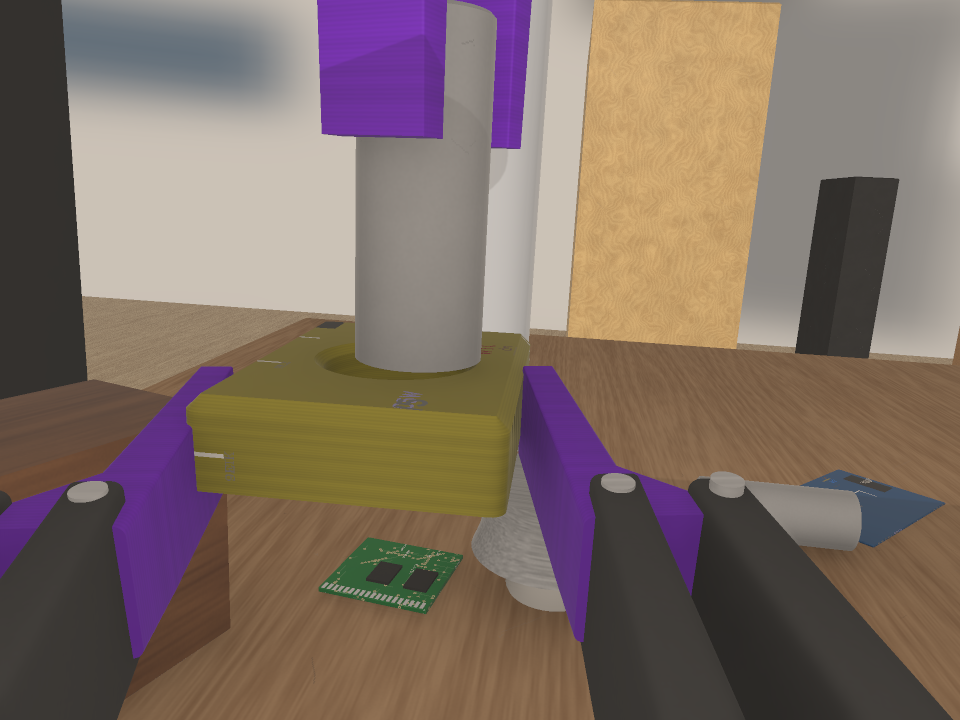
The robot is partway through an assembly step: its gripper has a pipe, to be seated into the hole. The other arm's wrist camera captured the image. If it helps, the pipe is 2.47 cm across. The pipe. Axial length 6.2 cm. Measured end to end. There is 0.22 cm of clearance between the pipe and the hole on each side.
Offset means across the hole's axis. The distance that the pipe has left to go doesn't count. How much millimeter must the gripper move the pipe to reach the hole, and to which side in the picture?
4.1 mm to the left

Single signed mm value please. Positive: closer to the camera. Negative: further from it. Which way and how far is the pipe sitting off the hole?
2.8

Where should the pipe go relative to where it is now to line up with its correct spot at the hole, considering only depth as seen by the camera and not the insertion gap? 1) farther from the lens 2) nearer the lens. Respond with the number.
1

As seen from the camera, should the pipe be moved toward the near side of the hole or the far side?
far
